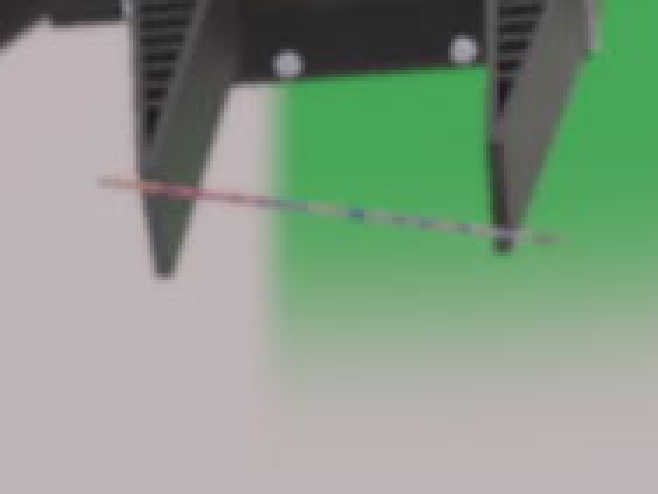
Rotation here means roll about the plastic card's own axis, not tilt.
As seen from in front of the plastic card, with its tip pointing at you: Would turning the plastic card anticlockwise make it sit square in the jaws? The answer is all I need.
Yes
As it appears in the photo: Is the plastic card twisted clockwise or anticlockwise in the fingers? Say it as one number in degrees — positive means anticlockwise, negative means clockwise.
-12
